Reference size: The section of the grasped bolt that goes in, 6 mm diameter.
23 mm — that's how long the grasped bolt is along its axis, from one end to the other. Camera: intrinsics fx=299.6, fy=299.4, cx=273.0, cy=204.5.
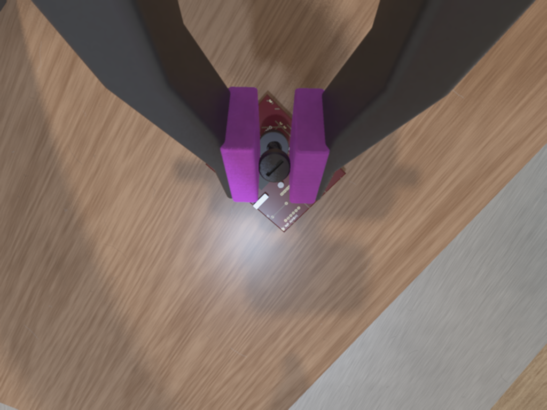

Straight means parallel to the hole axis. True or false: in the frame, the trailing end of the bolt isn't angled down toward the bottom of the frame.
False

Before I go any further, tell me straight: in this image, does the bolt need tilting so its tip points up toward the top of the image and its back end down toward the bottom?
No

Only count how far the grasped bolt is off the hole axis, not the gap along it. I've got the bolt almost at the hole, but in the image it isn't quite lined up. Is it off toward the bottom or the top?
top
